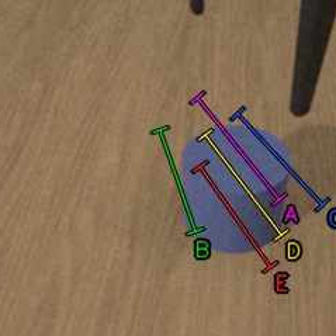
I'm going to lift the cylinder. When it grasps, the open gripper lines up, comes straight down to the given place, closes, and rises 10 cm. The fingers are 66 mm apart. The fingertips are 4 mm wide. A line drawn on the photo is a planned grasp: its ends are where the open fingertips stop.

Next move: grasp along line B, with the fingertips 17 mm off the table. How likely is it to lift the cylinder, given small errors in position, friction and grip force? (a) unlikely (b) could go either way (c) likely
a
